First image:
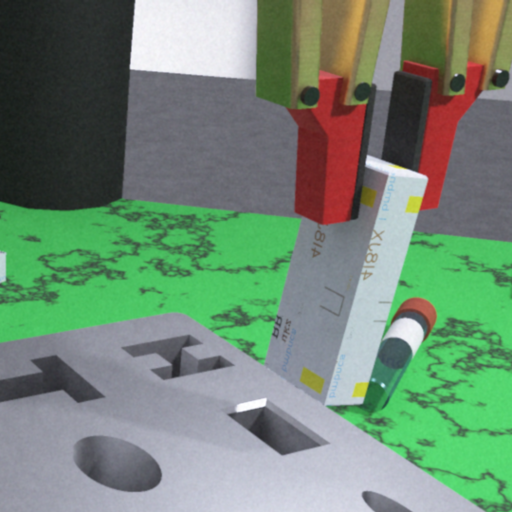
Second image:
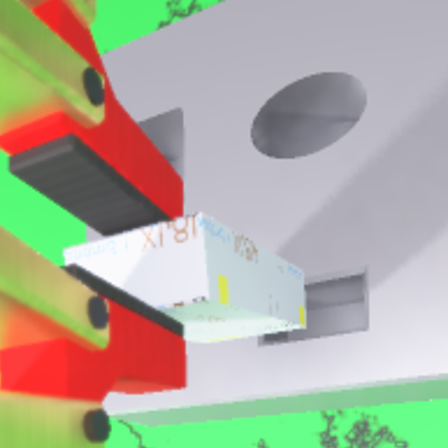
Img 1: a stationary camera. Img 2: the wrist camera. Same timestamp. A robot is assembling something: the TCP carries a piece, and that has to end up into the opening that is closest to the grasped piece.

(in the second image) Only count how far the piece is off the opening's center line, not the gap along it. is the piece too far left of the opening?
yes
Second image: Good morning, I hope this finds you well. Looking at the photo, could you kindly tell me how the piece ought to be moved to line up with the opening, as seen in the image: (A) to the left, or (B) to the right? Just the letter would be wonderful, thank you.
B
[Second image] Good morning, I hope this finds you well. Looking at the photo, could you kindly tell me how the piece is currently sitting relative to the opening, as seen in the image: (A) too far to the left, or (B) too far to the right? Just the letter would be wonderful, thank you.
A
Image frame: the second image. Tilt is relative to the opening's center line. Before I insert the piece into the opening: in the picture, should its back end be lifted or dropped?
Lifted
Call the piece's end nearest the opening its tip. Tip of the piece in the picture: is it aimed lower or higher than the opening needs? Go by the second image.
higher
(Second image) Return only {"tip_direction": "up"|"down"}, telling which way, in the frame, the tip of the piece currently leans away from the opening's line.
{"tip_direction": "up"}
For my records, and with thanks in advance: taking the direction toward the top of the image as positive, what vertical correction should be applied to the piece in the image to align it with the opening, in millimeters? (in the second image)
+3.3 mm
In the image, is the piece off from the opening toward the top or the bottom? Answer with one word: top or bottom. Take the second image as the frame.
bottom
